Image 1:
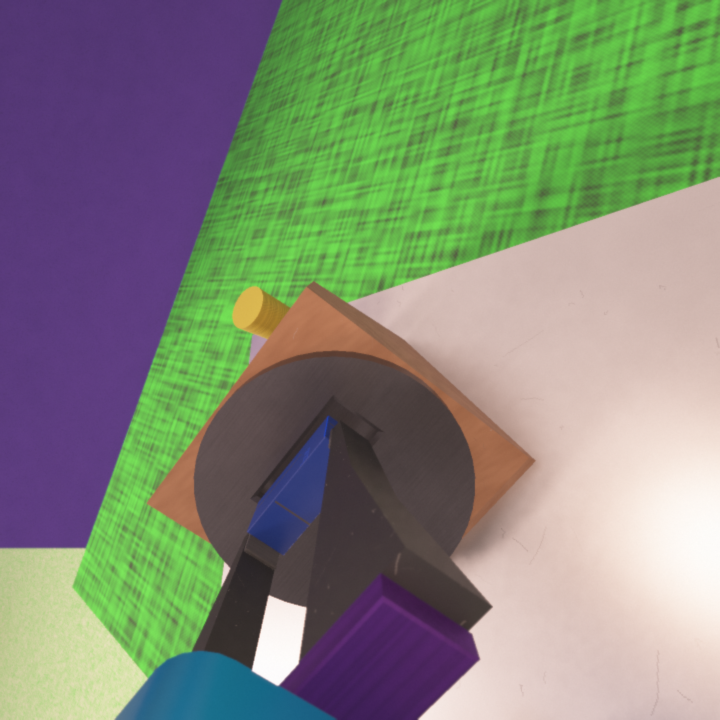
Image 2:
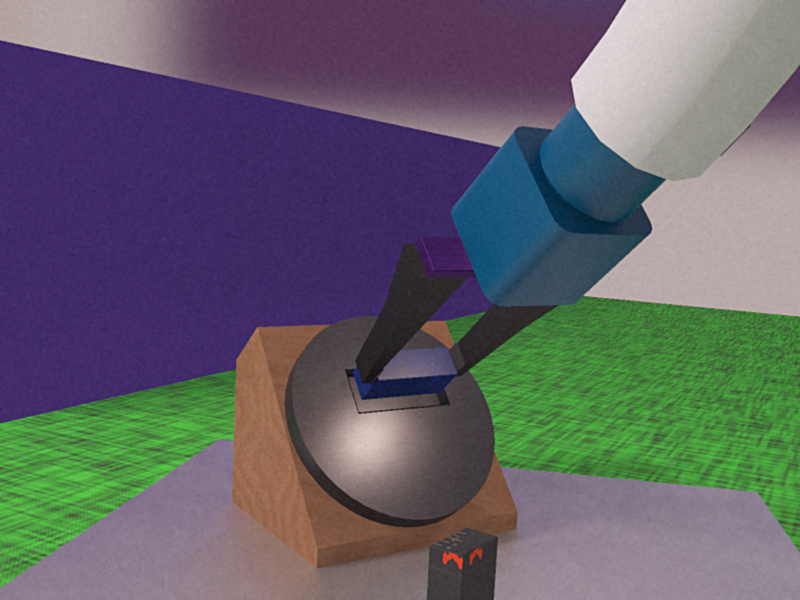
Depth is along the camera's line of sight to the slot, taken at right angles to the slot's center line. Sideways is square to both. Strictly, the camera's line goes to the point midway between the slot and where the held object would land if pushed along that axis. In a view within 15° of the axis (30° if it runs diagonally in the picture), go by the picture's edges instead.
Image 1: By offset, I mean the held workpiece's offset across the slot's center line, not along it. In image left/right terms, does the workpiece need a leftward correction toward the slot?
No
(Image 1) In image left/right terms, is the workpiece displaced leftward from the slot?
Yes
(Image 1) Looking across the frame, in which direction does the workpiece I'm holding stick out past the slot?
To the left.
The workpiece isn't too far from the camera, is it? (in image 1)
Yes, it is.
